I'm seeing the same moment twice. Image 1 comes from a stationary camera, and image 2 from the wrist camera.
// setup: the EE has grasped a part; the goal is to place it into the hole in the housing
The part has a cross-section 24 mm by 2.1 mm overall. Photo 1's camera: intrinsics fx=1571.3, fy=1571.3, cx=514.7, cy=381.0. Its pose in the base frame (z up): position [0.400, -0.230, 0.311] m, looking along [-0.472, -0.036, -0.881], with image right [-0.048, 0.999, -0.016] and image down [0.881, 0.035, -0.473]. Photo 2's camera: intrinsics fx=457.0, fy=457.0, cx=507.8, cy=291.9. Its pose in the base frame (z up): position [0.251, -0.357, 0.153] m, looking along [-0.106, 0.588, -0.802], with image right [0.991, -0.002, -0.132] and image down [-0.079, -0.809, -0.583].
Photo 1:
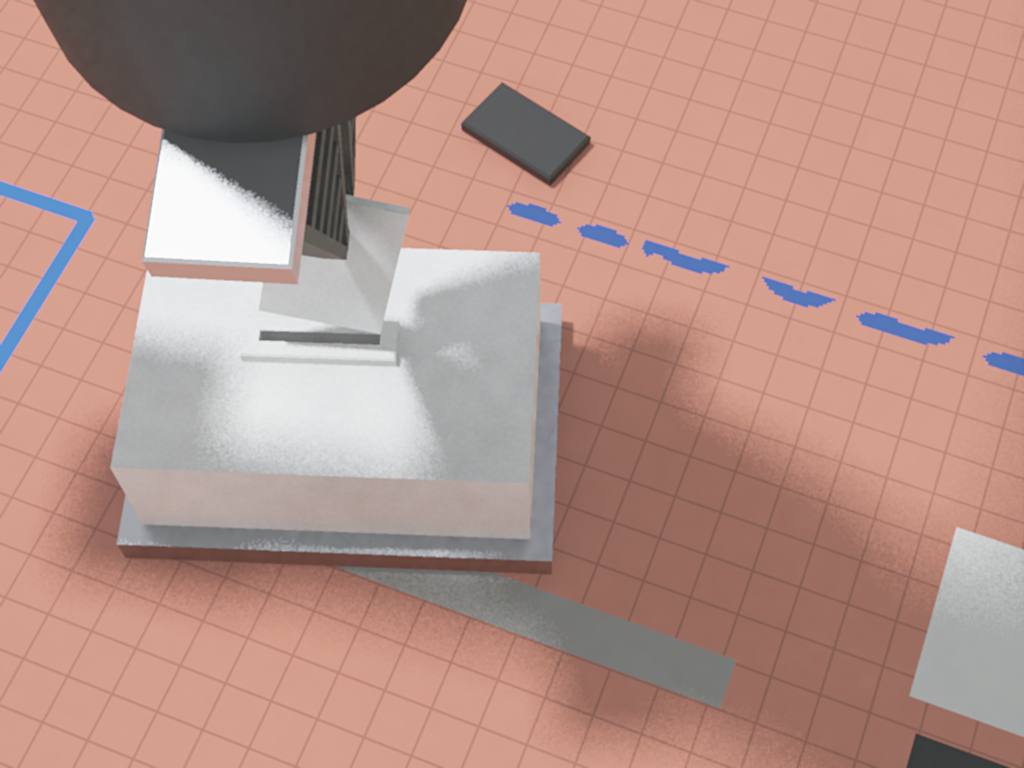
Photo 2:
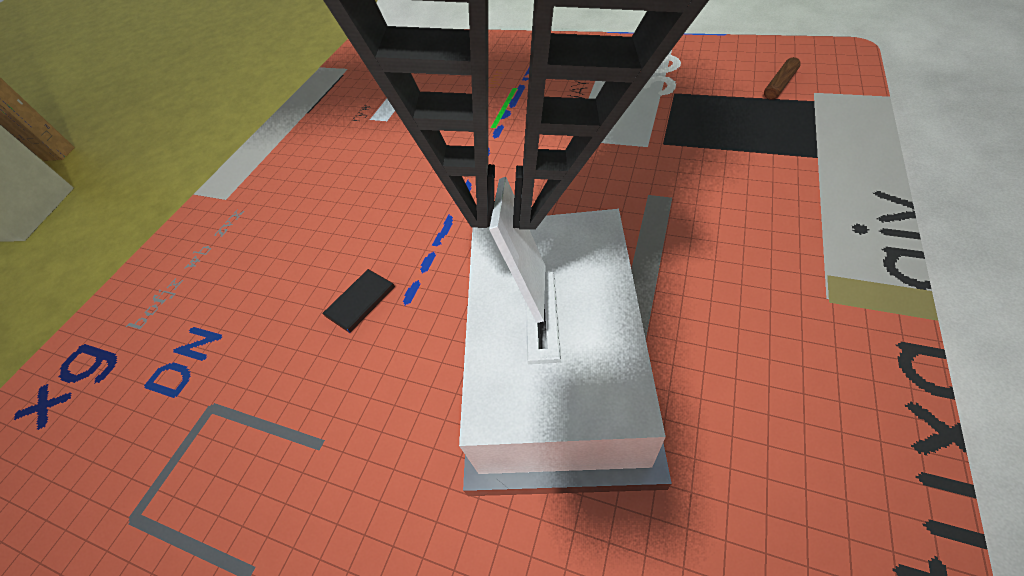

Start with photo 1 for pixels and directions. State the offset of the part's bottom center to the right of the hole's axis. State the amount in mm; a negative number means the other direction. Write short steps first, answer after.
Bottom at (320, 319), hole at (319, 337)
Gap along the axis ≈ 8.4 mm
Pushed straight in, it lands at (325, 340)
Its miss has a component of 4.7 px to the right
Scale that way ≈ 5.03 px/mm
Offset = 4.7 / 5.03 = 0.9 mm
=> 0.9
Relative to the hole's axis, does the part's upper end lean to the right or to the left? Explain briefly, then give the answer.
Bottom at (320, 319)
10 mm back along its center line: (327, 283)
If it were straight, that would be at (313, 292)
The difference has a component of 15.7 px to the right
At about 5.28 px/mm, that's 15.7 / 5.28 = 3.0 mm
Its upper end leans asin(3.0 / 10) = 17° that way, so its bottom points to the left
=> Right
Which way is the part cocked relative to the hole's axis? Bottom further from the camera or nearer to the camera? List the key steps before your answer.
Bottom at (320, 319)
10 mm back along its center line: (327, 283)
If it were straight, that would be at (313, 292)
The difference has a component of 7.6 px further from the camera
At about 4.45 px/mm, that's 7.6 / 4.45 = 1.7 mm
Its upper end leans asin(1.7 / 10) = 10° that way, so its bottom points nearer to the camera
=> Nearer
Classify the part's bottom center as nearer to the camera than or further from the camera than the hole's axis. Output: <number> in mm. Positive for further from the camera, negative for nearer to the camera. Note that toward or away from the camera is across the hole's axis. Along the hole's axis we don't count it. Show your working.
Photo 1: bottom at (320, 319), hole at (319, 337)
Photo 2: bottom at (541, 293), hole at (541, 312)
Let g be the gap along the axis, d the offset away from photo 1's camera, and s the offset to the right in photo 1
s ≈ 0.9 mm
In photo 1 it looks 3.3 mm out along the axis: 0.51 g + 0.86 d = 3.3
In photo 2 it looks 5.6 mm out along the axis: 0.55 g - 0.2 d + 0.81 s = 5.6
Solving: g = 8.4 mm, d = -1.2 mm
=> -1.2
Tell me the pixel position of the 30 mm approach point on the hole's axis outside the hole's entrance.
(299, 255)
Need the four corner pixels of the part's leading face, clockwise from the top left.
(259, 303), (381, 327), (380, 334), (258, 311)
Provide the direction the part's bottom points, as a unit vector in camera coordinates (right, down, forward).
[-0.23, 0.66, 0.72]
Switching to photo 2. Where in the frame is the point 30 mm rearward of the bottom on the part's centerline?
(501, 207)
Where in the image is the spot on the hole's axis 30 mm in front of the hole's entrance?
(532, 246)
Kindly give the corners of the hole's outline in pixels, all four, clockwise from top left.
(535, 281), (543, 280), (547, 348), (538, 348)
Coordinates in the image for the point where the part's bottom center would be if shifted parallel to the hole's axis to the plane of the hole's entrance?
(543, 309)
